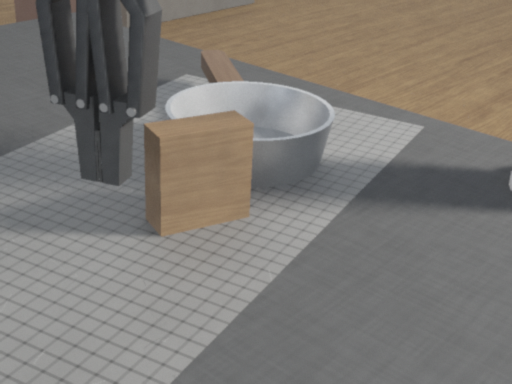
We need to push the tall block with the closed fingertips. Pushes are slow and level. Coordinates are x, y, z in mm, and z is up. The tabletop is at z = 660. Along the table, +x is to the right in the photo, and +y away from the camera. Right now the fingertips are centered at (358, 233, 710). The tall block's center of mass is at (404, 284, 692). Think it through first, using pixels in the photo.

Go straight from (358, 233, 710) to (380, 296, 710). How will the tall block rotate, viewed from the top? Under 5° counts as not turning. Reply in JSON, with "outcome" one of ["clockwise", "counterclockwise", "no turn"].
Center of mass: (198, 172)
Path: (106, 176) to (160, 134)
Looking along the push, its line passes 27 mm left of the center of mass.
Pushing on the left turns it clockwise.
Answer: {"outcome": "clockwise"}
